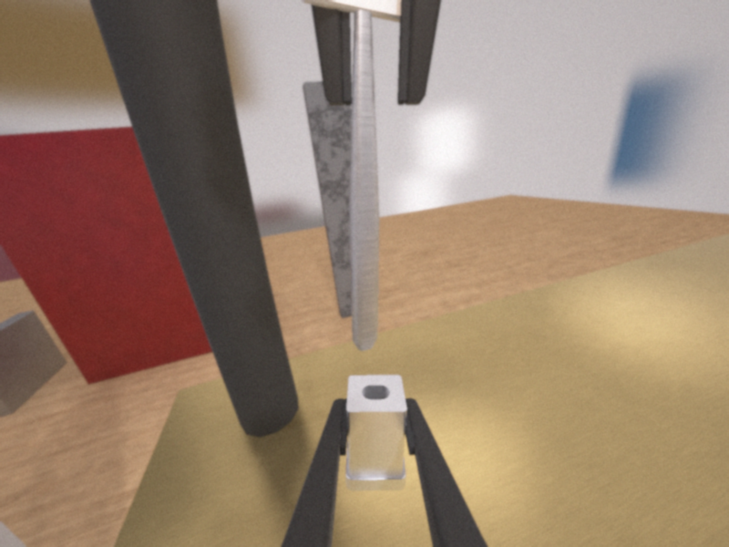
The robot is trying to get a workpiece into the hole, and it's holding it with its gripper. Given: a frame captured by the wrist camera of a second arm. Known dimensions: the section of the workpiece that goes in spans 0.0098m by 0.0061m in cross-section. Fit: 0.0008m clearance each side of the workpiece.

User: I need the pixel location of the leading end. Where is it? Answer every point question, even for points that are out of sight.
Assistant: (365, 347)
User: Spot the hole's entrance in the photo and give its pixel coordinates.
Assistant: (375, 392)
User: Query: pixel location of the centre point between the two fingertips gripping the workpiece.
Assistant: (374, 104)
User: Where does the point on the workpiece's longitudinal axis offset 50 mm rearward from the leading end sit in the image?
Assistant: (364, 213)
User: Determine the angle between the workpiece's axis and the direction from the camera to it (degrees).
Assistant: 54°
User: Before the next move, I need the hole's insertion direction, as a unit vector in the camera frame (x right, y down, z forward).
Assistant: [0.01, 0.93, 0.37]
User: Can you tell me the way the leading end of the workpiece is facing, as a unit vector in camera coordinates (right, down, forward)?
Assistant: [0.01, 0.93, 0.37]
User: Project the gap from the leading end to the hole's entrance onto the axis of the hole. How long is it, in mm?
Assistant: 22 mm
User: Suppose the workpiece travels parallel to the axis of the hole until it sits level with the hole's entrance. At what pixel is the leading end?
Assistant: (365, 391)
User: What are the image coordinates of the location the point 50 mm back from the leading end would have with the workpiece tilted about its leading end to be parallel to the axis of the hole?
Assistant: (364, 213)
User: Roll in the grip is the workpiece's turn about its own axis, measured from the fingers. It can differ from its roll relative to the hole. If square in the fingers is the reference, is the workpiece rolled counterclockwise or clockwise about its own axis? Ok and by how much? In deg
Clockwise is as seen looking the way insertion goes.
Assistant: counterclockwise, 23°
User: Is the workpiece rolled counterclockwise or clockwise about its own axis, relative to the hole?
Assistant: counterclockwise
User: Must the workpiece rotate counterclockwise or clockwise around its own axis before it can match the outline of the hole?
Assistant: clockwise
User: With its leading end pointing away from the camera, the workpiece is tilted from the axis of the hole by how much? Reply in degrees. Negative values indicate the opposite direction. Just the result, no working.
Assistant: 0
